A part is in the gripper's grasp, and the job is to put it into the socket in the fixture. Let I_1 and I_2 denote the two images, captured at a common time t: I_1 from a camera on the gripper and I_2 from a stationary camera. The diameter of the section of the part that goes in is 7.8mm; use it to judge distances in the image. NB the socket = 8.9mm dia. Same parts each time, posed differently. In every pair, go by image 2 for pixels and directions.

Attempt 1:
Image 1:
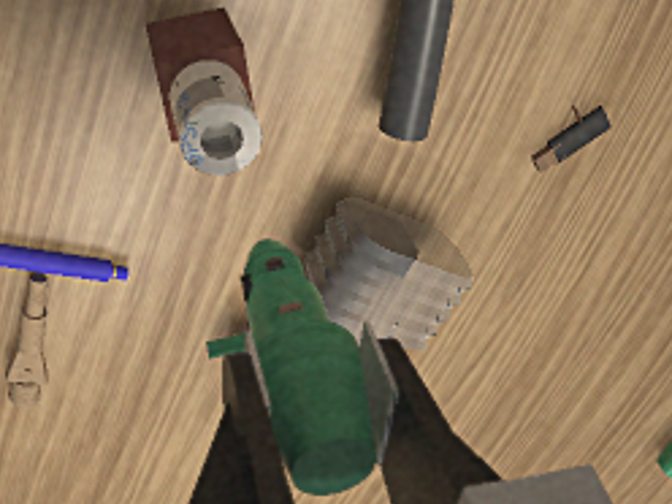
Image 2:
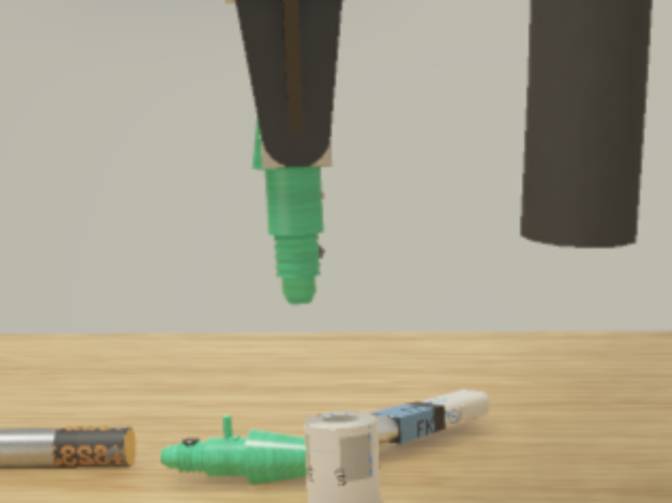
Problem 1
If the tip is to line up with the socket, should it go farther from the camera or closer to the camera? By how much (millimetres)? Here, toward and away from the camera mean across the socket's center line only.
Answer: 4.2 mm farther

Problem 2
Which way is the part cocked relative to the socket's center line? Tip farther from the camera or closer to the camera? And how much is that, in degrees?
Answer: 0 deg

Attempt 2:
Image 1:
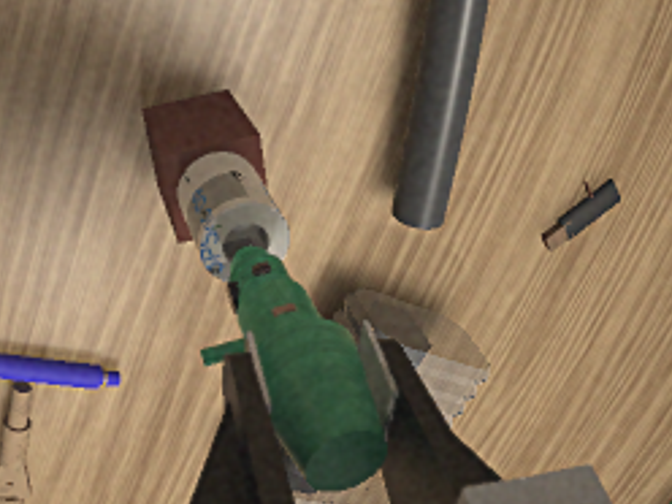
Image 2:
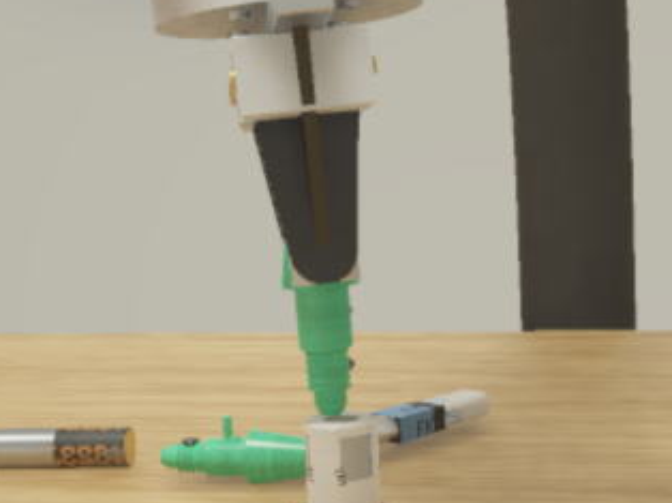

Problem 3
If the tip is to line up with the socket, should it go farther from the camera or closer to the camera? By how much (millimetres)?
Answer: 0.1 mm farther

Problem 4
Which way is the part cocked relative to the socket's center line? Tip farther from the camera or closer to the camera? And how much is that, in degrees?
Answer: 1 deg farther

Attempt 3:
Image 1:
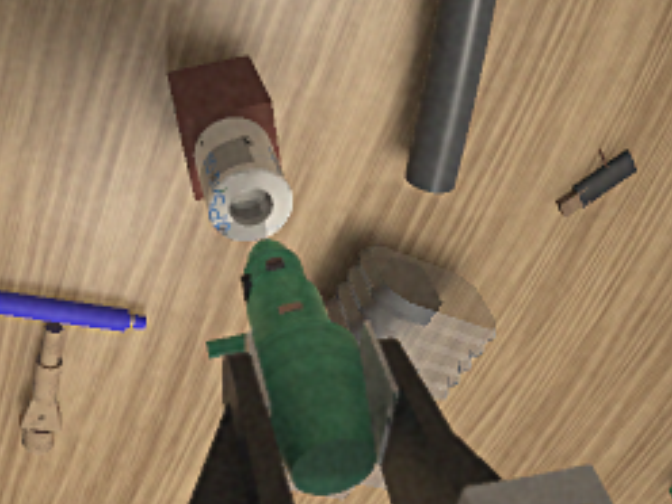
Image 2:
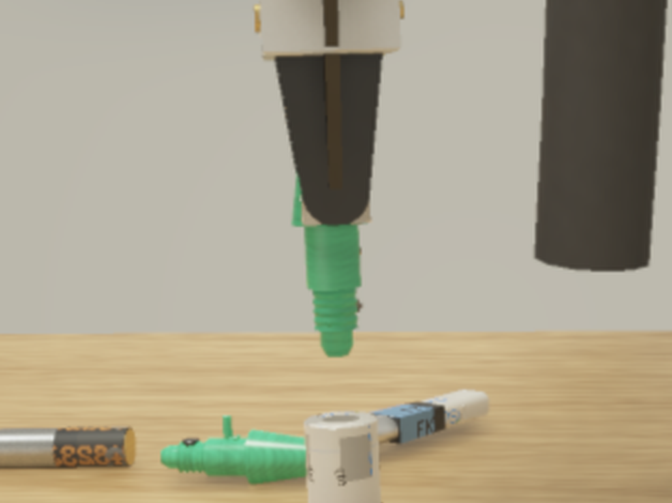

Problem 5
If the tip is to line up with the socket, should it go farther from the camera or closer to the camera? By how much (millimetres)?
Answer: 0.0 mm

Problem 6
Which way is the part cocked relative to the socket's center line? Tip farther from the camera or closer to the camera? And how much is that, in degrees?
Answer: 0 deg
